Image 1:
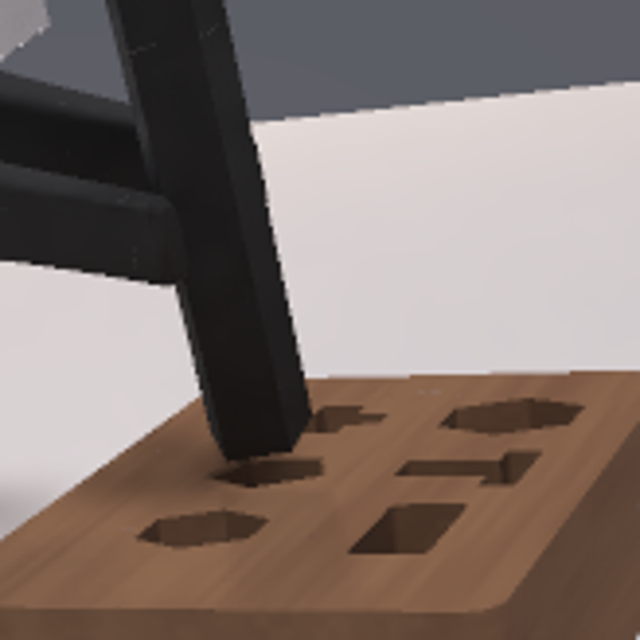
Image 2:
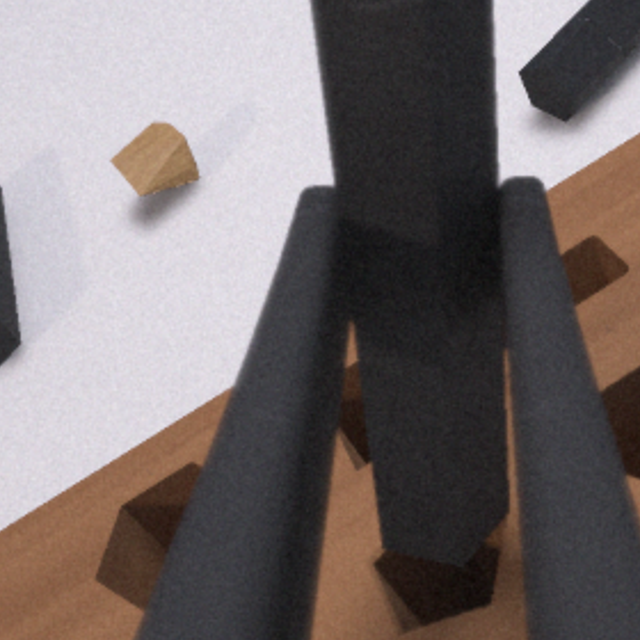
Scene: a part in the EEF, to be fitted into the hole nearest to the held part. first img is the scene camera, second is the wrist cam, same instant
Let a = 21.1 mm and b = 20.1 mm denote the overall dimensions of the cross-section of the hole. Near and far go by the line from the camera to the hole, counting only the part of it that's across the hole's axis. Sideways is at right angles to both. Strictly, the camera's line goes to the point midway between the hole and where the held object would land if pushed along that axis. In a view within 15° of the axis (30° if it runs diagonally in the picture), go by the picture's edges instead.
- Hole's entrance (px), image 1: (270, 470)
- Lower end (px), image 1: (260, 432)
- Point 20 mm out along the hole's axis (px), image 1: (260, 359)
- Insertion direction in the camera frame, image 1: [0.11, 0.95, 0.31]
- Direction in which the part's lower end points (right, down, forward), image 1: [0.23, 0.78, 0.59]
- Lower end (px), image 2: (440, 514)
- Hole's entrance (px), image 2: (438, 559)
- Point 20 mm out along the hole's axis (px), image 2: (381, 481)
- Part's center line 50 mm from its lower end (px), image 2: (414, 207)
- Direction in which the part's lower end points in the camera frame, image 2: [0.05, 0.83, 0.55]
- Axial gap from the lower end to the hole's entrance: 7.8 mm
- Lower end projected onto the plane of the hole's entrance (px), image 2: (461, 544)
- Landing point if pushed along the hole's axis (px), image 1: (264, 475)
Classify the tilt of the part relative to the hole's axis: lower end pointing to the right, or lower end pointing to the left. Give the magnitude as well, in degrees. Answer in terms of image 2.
Left, 19.9°
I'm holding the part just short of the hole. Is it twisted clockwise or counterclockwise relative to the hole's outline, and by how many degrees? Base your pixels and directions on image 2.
Clockwise, 22.8 degrees.
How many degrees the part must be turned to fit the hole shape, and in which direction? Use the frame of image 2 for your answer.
22.8° counterclockwise
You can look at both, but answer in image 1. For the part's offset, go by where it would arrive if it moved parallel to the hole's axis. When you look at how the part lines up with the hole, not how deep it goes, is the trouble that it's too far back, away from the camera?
No
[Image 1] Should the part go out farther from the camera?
Yes
